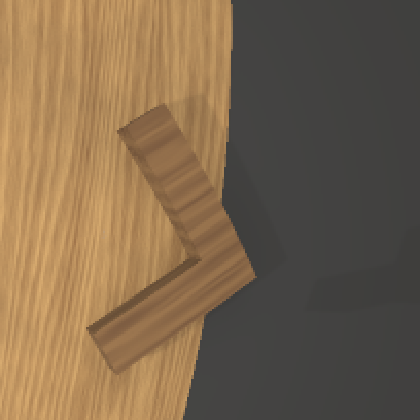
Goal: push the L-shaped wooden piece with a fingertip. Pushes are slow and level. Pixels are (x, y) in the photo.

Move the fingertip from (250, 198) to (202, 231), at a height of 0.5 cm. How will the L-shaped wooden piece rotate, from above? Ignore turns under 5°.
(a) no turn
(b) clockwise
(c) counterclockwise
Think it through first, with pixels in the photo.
In the photo, it goes mostly left.
The center of mass is at (177, 248).
The push's line passes through the center of mass.
Pushing left, through the center of mass, slides it with almost no turn.
Answer: a
